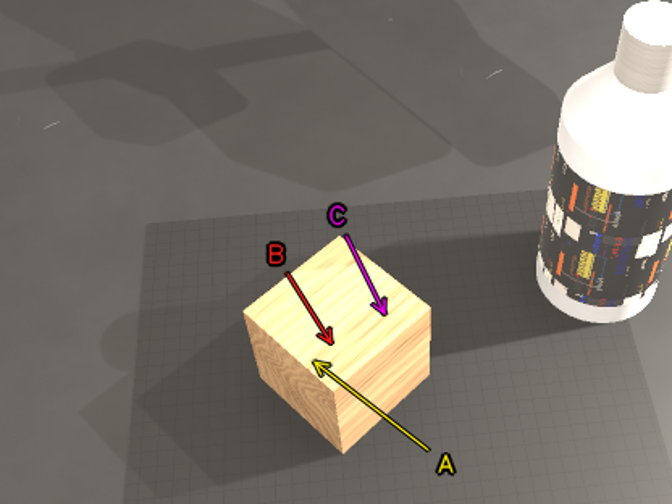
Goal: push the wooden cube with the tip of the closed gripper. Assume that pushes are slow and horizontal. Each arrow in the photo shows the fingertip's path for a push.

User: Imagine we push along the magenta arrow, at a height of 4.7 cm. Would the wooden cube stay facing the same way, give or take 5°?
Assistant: No.
